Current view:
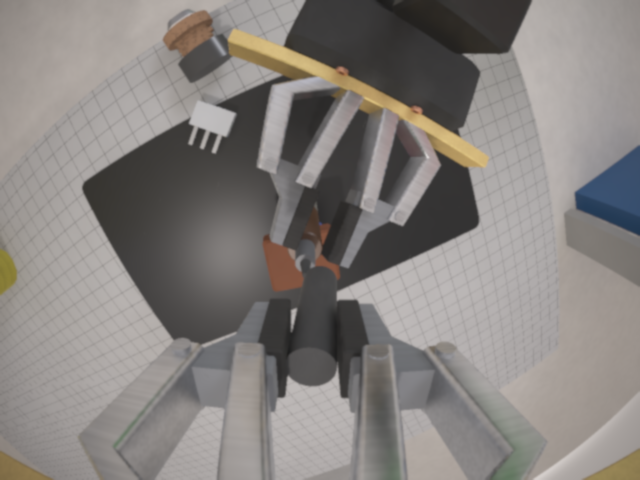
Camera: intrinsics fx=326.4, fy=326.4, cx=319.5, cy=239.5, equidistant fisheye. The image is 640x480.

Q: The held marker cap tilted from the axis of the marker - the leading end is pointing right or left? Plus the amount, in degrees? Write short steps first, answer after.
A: Leading end at (320, 281)
30 mm back along its center line: (315, 325)
If it were straight, that would be at (326, 334)
The difference has a component of 10.0 px left
At about 3.49 px/mm, that's 10.0 / 3.49 = 2.9 mm
Its back end leans asin(2.9 / 30) = 6° that way, so its leading end points right
Answer: Right, 6°
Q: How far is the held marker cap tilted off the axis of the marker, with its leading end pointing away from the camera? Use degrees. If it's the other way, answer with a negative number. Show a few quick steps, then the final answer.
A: If it were straight, the held marker cap would be seen about 32° from end-on
It's seen about 26° from end-on
Its back end leans 32 - 26 = 6° toward the camera, so its leading end points away from the camera
Answer: 6
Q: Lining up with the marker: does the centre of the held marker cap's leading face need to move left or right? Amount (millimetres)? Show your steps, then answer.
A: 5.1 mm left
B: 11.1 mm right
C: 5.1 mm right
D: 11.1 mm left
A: Leading end at (320, 281), marker at (305, 275)
Gap along the axis ≈ 2.0 mm
Pushed straight on, it lands at (319, 278)
Its miss has a component of 13.9 px right
Scale that way ≈ 2.7 px/mm
Offset = 13.9 / 2.7 = 5.1 mm
Answer: A
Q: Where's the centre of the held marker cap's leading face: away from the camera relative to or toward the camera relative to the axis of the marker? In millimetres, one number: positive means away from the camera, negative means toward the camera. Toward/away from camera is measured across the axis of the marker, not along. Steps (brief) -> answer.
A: Leading end at (320, 281), marker at (305, 275)
Gap along the axis ≈ 2.0 mm
Pushed straight on, it lands at (319, 278)
Its miss has a component of 4.0 px away from the camera
Scale that way ≈ 2.31 px/mm
Offset = 4.0 / 2.31 = 1.7 mm
Answer: 1.7
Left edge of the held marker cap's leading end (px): (303, 281)
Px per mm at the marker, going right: 2.7
